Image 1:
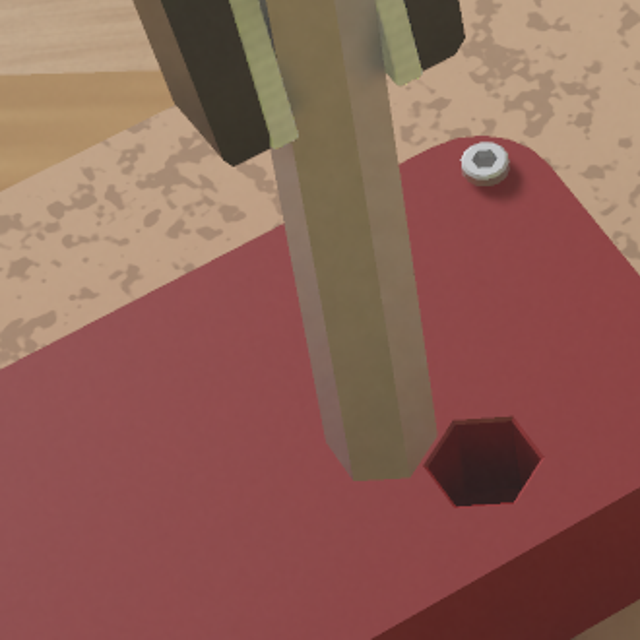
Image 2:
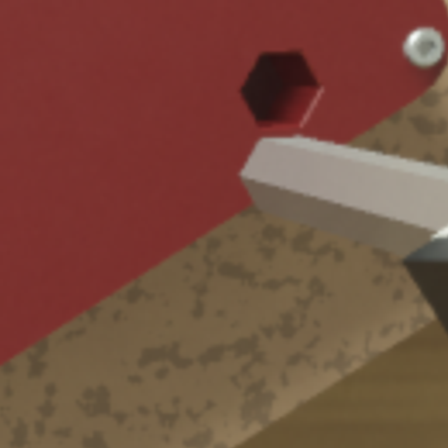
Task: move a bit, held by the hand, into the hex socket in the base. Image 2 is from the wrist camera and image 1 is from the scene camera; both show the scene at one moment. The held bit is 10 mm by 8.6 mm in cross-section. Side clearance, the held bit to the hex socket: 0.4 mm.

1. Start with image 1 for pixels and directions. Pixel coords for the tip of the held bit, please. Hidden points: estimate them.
[382, 442]

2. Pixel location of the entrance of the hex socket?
[483, 461]

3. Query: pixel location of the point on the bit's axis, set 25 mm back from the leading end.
[355, 279]

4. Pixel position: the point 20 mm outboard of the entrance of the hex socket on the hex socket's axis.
[464, 337]

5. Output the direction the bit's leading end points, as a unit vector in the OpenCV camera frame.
[-0.01, 0.60, 0.80]

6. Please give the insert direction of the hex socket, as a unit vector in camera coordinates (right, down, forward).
[0.02, 0.62, 0.78]

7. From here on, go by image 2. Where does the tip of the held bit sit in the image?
[277, 173]

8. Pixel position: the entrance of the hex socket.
[281, 90]

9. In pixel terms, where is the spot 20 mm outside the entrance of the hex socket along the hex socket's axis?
[351, 97]

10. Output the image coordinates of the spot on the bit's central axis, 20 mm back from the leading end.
[355, 193]

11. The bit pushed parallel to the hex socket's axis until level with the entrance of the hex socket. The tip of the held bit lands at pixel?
[222, 161]

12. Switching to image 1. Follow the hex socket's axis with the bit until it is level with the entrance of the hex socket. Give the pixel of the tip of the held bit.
[402, 545]

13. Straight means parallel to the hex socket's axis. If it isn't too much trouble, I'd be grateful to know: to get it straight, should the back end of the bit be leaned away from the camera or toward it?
Away

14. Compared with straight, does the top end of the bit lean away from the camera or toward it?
toward

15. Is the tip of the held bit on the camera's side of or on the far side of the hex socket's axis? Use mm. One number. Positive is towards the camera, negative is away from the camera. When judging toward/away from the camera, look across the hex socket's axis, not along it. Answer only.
7.7

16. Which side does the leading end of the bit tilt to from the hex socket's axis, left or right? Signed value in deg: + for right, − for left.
-1
